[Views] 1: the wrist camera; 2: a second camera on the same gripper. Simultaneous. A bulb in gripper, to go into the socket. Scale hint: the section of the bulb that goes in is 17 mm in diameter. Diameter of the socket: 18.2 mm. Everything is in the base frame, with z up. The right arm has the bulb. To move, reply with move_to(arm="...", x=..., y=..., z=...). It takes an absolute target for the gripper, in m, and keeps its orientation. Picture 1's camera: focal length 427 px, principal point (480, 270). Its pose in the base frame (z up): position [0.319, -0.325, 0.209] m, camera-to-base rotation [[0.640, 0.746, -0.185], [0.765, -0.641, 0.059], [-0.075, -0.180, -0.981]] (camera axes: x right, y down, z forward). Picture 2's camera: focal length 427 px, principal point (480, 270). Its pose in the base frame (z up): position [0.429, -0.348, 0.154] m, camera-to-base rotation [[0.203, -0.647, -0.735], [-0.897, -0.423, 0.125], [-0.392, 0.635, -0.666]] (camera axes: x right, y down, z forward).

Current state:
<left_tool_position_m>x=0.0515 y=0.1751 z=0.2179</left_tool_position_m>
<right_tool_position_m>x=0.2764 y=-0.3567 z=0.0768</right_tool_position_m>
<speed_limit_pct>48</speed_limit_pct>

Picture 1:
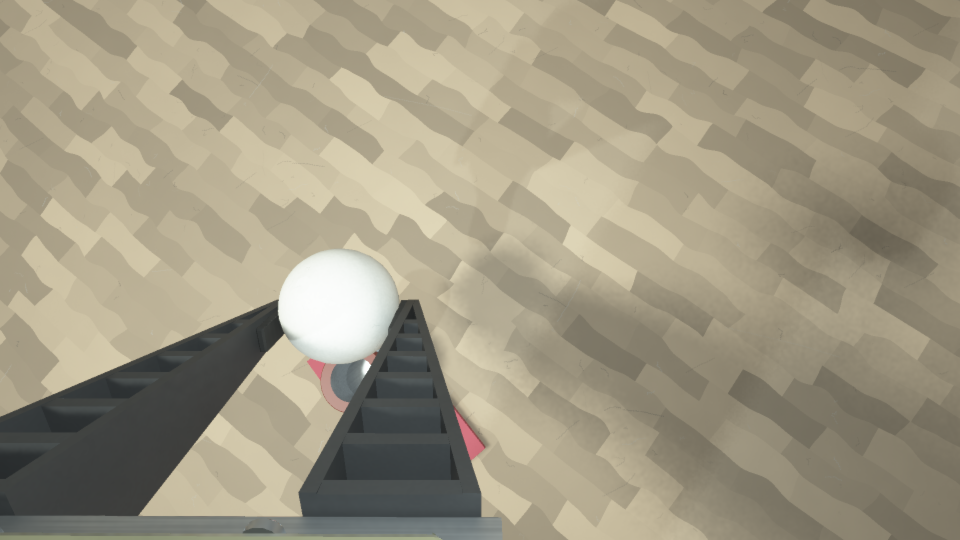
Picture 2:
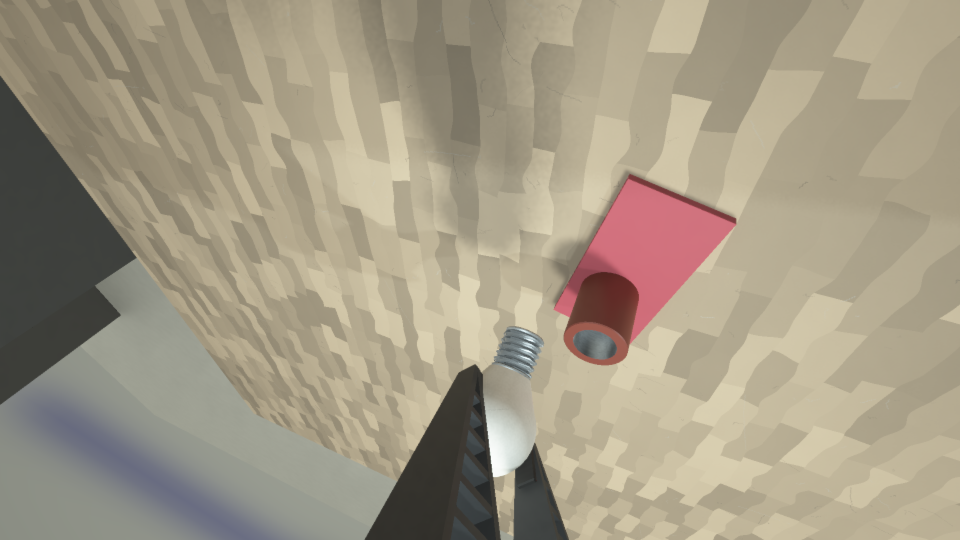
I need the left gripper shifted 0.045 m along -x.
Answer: move_to(arm="left", x=0.0065, y=0.1751, z=0.2179)
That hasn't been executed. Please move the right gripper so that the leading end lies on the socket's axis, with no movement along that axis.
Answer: move_to(arm="right", x=0.2740, y=-0.3848, z=0.0768)
